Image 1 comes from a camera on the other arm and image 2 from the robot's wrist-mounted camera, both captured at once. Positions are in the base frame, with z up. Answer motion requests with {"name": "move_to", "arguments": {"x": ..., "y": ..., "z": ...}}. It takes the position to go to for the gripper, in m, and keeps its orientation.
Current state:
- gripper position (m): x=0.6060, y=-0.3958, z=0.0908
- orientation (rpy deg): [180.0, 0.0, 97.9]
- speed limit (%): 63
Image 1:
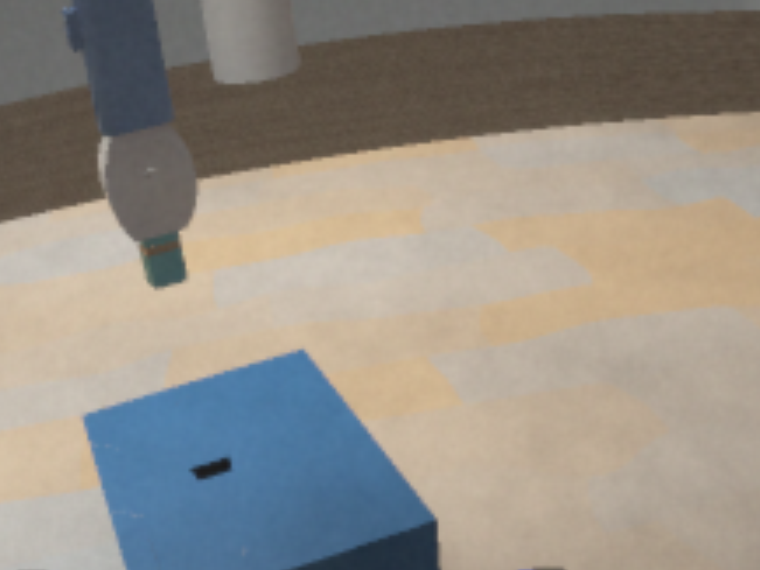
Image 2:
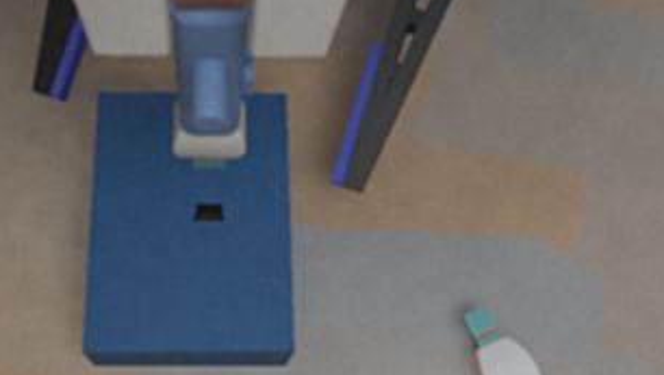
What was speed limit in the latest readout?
63%
